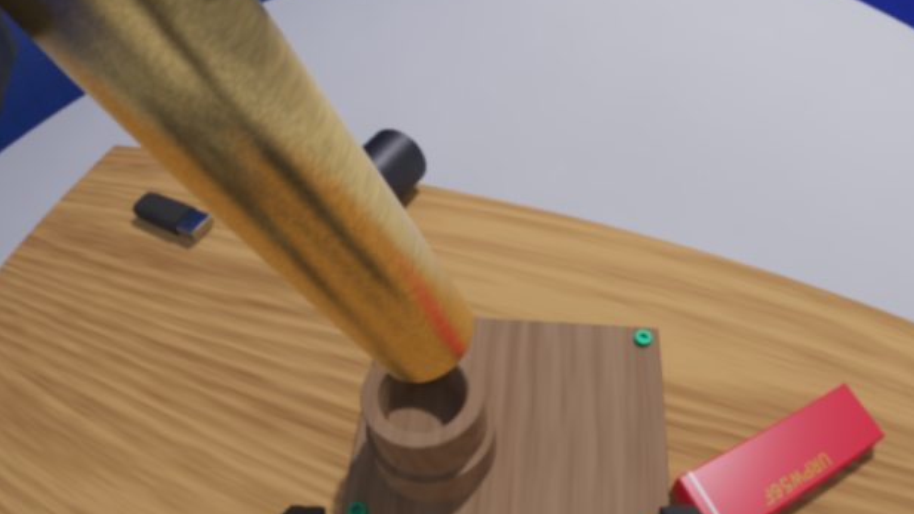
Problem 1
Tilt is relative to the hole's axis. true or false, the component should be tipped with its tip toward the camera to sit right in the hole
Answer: true

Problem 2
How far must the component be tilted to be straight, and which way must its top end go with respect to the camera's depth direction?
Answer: 6 degrees, top end away from the camera

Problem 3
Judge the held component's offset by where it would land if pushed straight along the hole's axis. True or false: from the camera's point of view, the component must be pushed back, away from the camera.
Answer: True

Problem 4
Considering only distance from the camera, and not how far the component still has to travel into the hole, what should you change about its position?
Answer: Move it farther from the camera

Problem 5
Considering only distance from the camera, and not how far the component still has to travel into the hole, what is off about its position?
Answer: It is too close to the camera

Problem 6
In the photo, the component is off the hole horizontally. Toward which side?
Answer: The right side

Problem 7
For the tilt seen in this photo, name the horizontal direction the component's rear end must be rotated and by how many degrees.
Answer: Right, 17°

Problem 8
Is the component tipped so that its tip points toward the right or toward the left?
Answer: Its tip points toward the right.
